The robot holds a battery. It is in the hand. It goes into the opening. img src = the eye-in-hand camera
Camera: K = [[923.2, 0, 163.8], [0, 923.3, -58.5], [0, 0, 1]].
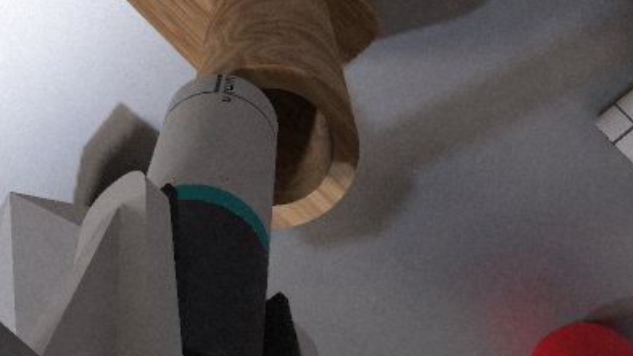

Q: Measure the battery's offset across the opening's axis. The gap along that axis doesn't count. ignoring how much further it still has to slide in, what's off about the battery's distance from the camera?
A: it's too close
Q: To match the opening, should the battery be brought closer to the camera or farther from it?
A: Farther
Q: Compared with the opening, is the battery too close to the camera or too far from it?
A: Too close
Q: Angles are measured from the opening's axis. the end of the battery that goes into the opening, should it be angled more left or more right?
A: left
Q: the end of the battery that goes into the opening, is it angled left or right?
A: right
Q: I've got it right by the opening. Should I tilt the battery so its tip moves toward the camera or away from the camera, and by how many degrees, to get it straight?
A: Tip away from the camera, 6°
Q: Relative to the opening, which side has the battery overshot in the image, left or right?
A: Left
